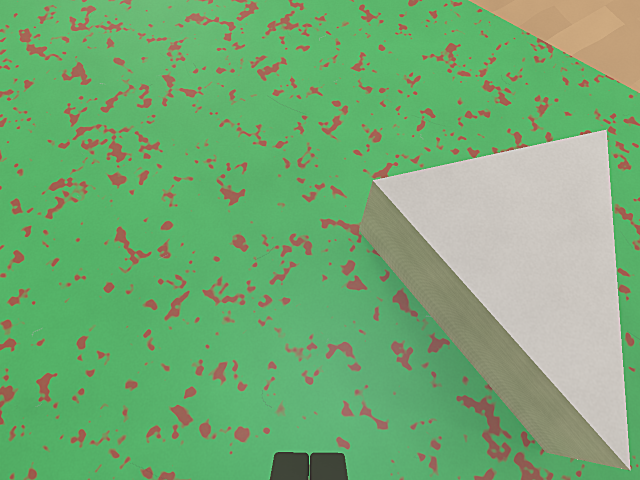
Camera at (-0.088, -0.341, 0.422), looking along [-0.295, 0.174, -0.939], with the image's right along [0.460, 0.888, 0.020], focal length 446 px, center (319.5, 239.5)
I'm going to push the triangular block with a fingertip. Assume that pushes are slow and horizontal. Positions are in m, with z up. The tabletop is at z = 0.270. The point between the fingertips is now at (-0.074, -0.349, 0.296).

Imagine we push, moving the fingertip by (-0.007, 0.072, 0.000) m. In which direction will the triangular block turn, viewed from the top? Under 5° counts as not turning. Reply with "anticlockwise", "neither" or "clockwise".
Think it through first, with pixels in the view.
The push goes from (309, 466) to (521, 312).
In the view, it goes mostly right.
The center of mass is at (502, 264). Projected to the push's height, it's at (510, 258).
The push's line passes below the center of mass.
Pushing right, below the center of mass, turns it counterclockwise.
Answer: anticlockwise
